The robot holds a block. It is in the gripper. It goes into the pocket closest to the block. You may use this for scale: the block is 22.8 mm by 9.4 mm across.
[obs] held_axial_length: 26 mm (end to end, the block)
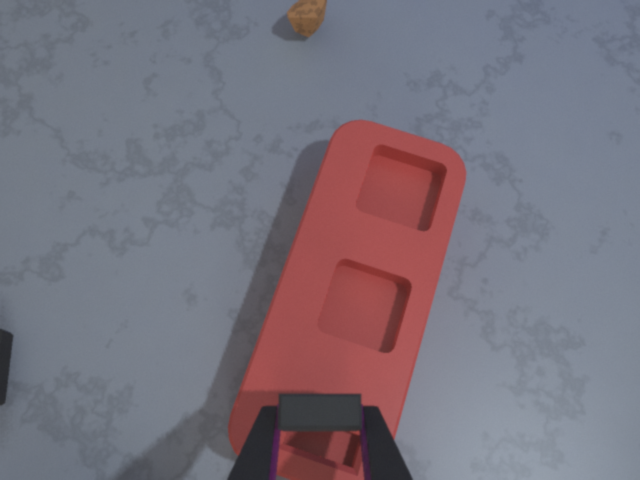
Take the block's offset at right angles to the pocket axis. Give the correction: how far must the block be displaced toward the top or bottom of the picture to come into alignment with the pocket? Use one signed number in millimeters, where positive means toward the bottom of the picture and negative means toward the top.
+7.2 mm

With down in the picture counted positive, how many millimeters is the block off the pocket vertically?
-7.2 mm

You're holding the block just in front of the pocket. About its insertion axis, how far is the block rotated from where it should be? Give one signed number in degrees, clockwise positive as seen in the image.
-18°

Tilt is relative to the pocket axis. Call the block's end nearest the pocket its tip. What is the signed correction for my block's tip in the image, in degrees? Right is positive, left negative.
-2°

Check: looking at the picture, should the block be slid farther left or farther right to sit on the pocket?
Farther right

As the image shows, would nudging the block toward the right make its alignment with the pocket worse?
No

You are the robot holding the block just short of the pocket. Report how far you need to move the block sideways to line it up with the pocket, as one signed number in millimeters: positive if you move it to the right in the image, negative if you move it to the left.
+1.2 mm
